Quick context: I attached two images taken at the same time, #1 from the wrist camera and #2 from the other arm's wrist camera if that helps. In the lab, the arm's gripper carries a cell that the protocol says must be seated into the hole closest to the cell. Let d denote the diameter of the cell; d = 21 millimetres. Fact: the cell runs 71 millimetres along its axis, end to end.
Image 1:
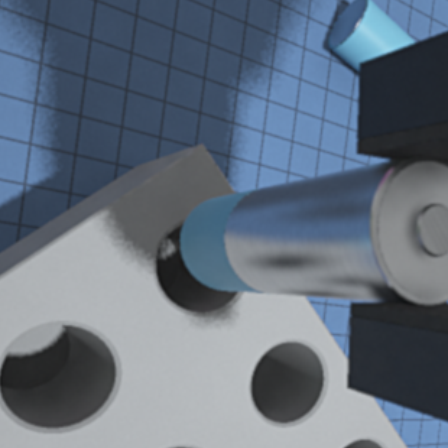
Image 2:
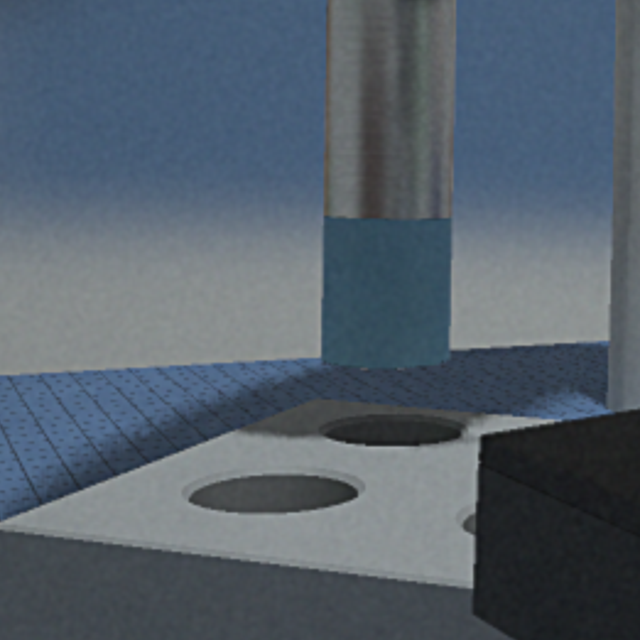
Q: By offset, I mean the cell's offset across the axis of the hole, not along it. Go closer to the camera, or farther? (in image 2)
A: Closer.
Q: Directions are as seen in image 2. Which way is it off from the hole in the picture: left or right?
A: Left
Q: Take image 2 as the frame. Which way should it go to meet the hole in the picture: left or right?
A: Right
